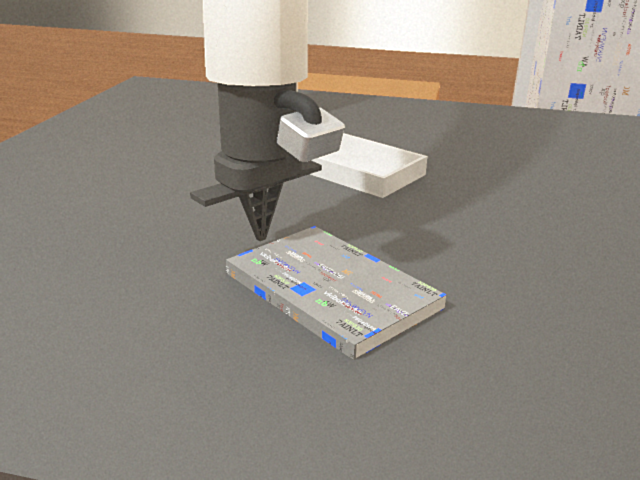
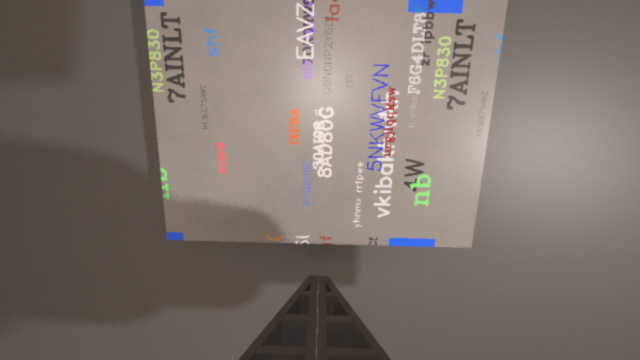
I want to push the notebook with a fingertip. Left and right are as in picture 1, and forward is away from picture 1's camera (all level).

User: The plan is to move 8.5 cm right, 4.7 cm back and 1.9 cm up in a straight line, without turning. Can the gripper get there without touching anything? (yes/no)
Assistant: no
